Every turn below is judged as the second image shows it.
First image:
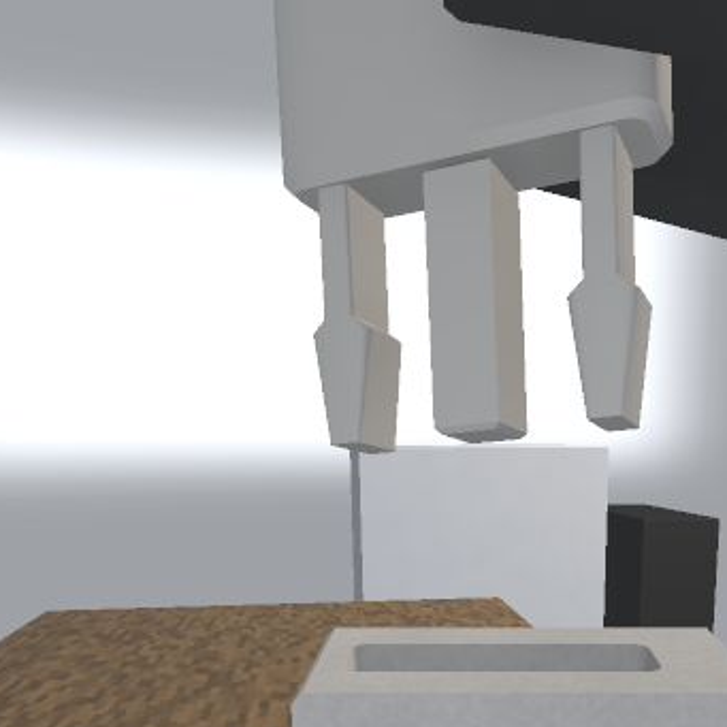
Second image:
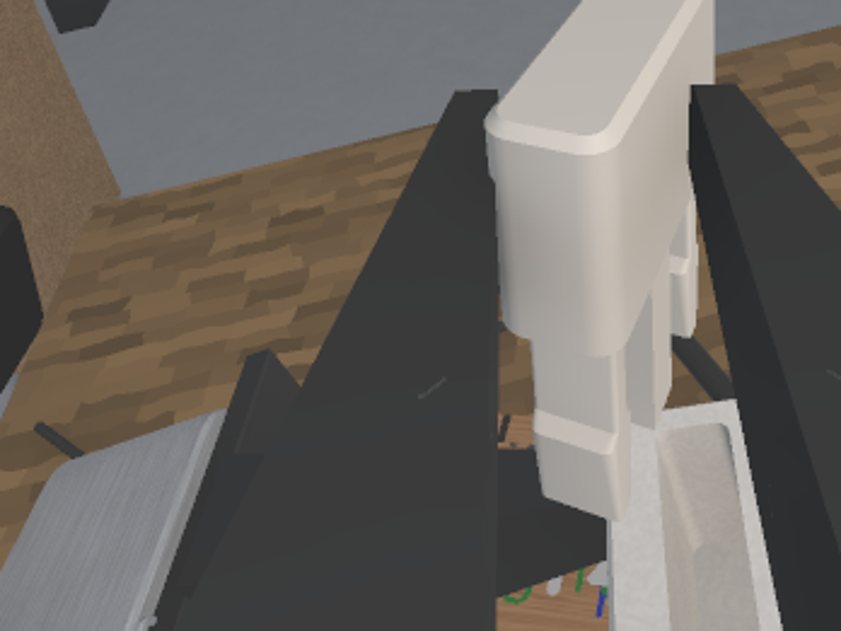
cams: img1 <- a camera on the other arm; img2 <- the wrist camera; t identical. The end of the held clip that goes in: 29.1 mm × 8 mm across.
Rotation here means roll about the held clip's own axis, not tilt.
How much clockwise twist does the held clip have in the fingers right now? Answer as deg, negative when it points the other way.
24

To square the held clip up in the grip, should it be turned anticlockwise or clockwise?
Anticlockwise
